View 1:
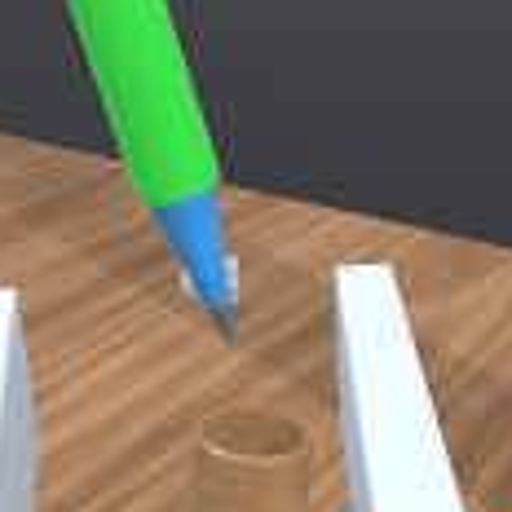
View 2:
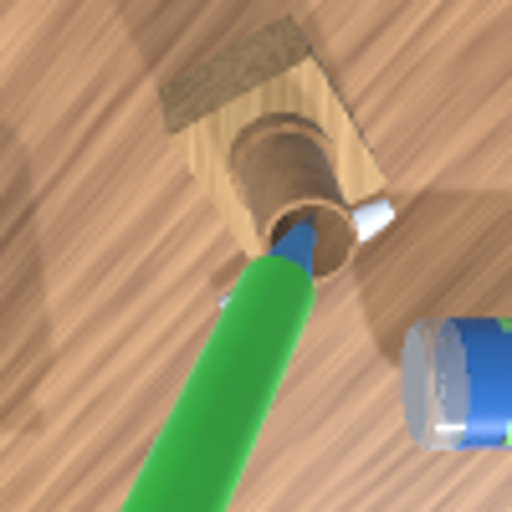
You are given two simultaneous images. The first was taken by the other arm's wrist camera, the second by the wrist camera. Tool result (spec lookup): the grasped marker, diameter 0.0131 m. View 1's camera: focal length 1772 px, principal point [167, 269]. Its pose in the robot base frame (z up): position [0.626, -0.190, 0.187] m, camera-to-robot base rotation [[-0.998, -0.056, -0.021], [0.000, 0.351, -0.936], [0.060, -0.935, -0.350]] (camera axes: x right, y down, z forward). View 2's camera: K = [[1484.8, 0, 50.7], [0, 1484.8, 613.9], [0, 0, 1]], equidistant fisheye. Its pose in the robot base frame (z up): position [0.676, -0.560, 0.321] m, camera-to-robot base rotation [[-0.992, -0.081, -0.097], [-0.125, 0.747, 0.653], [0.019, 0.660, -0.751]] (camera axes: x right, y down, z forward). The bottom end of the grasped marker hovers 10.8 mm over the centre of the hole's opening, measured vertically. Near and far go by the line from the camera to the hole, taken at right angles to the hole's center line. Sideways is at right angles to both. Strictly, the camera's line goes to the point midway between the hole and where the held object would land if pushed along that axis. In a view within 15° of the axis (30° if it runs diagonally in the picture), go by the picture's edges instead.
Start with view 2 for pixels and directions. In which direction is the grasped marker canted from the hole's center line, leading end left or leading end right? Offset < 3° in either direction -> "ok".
right
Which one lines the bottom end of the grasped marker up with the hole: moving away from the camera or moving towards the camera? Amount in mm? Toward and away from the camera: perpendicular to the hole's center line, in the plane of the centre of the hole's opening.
11.2 mm away
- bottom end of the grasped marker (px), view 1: [230, 340]
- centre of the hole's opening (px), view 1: [253, 432]
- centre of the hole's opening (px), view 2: [310, 242]
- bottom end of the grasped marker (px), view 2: [311, 215]
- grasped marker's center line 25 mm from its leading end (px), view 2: [281, 281]
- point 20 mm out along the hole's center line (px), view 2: [328, 292]
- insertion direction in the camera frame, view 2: [-0.02, -0.66, 0.75]
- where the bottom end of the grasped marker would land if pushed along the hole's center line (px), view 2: [301, 190]
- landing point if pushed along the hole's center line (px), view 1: [225, 402]
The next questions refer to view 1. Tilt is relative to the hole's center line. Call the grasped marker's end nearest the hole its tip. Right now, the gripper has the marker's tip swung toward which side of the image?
Right
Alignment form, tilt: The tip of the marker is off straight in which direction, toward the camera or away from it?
The tip is off straight by 7° away from the camera.
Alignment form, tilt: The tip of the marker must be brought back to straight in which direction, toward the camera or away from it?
The tip must be brought back 7° toward the camera.
